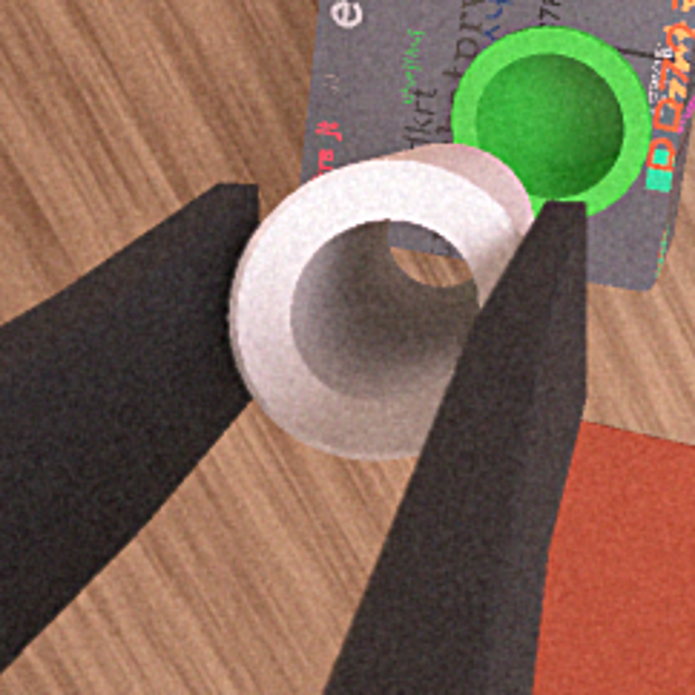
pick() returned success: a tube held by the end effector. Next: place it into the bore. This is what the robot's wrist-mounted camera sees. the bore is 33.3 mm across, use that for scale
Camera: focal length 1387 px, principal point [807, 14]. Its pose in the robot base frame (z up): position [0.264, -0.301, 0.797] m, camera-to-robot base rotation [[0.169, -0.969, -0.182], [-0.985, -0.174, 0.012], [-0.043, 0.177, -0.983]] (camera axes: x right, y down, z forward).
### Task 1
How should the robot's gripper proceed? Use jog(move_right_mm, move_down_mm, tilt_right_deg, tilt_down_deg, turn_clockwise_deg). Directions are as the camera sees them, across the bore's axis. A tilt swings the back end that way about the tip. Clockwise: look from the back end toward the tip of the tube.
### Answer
jog(2.2, 0.1, -14, 14, 0)

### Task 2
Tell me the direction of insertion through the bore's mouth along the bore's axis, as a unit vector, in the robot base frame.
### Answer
[0.00, 0.00, -1.00]

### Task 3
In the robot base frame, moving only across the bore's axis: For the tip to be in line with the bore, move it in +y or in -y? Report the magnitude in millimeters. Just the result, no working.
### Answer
2.2 mm -y

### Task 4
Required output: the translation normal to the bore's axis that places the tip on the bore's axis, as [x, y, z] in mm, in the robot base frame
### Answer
[0.3, -2.2, 0.0]

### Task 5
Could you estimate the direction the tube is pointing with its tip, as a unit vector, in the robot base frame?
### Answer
[-0.28, 0.19, -0.94]

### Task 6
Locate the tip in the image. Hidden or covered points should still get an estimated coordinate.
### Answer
[444, 231]

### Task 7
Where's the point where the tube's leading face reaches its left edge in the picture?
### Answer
[351, 232]

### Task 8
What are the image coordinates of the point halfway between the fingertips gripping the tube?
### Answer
[404, 291]

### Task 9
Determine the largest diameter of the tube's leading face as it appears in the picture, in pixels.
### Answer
184

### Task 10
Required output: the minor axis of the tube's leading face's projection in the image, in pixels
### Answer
176

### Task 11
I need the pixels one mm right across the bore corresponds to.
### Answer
4.5

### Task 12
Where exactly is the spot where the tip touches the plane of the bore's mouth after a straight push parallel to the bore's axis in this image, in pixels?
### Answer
[539, 126]
